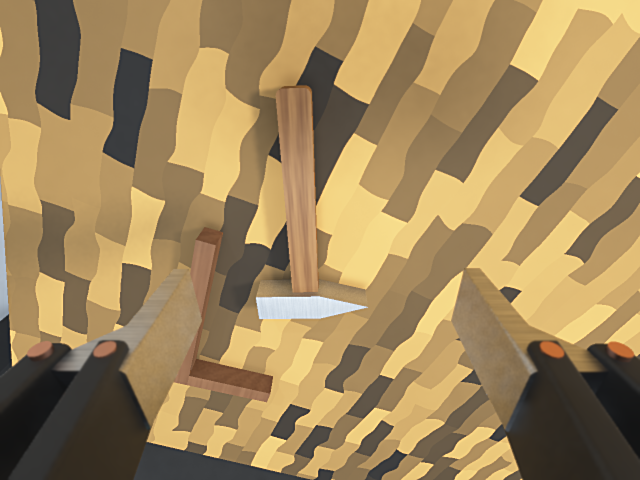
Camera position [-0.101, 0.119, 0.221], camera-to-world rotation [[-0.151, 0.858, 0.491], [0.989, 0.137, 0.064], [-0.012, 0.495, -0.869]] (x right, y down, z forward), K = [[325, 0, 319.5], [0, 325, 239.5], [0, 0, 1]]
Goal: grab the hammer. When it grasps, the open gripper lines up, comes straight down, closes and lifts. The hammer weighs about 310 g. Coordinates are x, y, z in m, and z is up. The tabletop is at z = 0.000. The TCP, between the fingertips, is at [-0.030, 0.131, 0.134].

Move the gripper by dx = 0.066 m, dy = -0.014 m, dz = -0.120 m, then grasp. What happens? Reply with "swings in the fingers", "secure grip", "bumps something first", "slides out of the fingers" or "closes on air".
secure grip

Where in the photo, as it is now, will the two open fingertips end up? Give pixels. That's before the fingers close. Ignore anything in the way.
[234, 258] and [352, 258]

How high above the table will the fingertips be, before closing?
0.013 m
